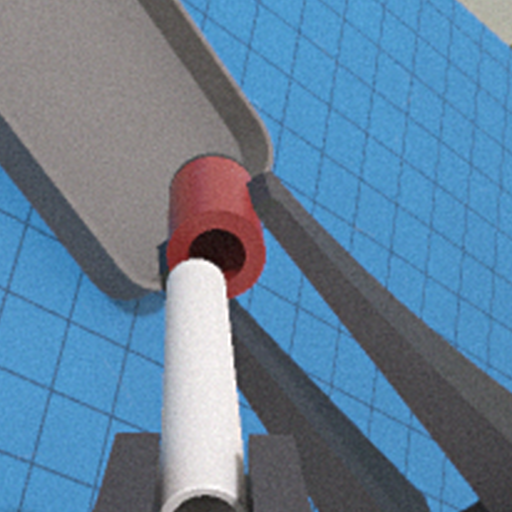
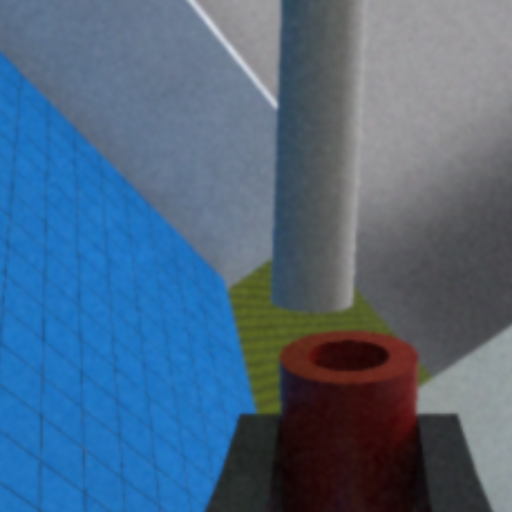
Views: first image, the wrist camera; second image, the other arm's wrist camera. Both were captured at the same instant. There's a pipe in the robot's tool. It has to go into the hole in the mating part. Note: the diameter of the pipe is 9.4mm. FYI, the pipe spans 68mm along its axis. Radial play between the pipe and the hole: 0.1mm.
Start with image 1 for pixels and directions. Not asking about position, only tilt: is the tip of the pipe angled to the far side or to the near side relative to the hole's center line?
far side

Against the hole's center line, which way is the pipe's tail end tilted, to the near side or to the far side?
near side

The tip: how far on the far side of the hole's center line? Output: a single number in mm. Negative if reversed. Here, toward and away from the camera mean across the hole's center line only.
+2.3

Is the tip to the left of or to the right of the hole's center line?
left
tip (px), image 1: (196,287)
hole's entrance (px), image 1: (216,256)
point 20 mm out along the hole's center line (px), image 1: (220,310)
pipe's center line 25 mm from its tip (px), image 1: (198,352)
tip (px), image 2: (311,301)
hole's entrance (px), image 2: (348,355)
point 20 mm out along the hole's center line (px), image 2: (348,187)
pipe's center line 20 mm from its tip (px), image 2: (318,127)
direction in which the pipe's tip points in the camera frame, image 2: [-0.05, 0.98, 0.19]
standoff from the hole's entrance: 6.6 mm
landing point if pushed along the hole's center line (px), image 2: (312,354)
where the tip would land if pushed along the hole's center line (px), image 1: (195,270)

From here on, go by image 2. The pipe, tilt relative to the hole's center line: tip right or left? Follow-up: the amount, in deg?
3° left

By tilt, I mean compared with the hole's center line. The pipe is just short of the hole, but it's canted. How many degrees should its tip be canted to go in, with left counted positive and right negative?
-3°
